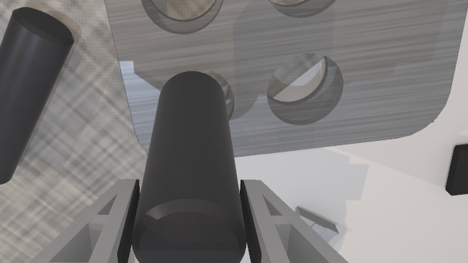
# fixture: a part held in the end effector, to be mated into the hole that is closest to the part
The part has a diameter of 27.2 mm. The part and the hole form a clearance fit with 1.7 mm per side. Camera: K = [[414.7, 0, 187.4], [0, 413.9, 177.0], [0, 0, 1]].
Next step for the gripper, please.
Move the part 2 mm right and 2 mm farther from the camera. Then slide it straight in.
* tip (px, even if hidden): [192, 101]
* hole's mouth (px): [197, 104]
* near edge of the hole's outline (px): [196, 68]
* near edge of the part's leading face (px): [191, 74]
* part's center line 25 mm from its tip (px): [191, 129]
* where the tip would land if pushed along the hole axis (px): [192, 100]
